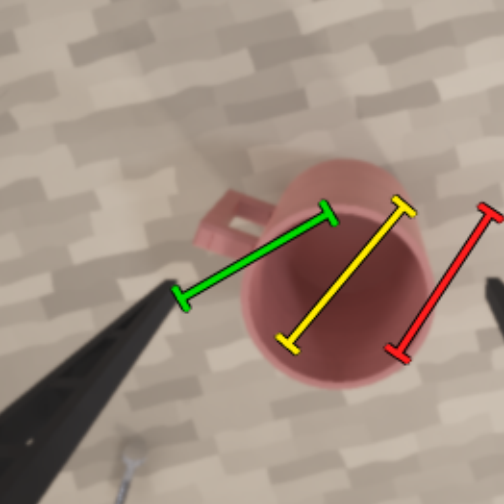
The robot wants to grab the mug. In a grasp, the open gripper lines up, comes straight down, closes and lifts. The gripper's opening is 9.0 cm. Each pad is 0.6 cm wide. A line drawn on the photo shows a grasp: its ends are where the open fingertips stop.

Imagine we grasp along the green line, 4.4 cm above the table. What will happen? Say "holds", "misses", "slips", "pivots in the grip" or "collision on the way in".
holds
